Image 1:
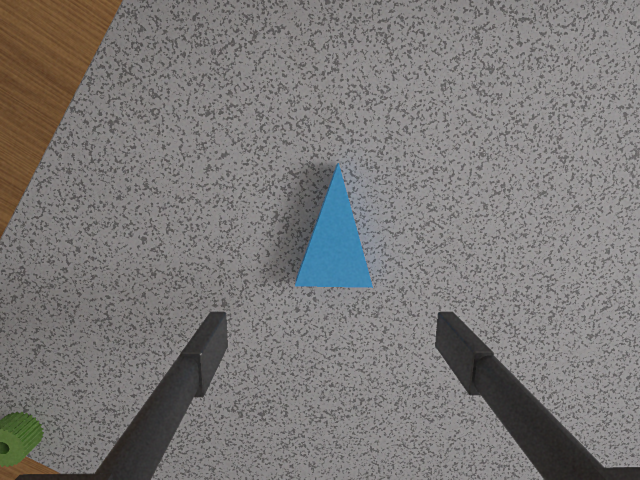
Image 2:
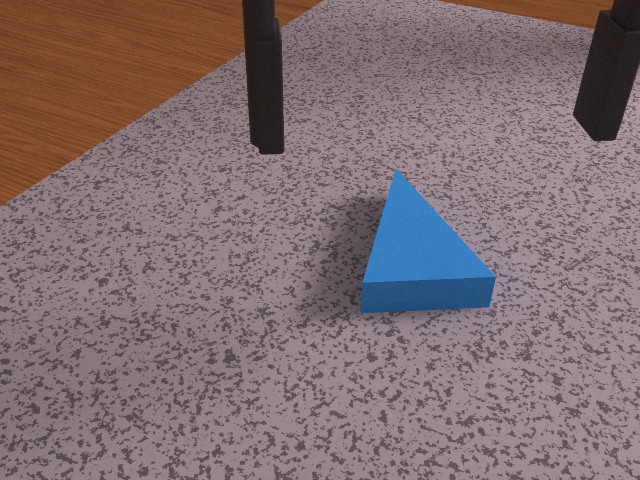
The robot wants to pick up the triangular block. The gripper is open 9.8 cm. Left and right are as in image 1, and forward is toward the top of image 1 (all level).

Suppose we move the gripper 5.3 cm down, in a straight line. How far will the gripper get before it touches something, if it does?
All the way
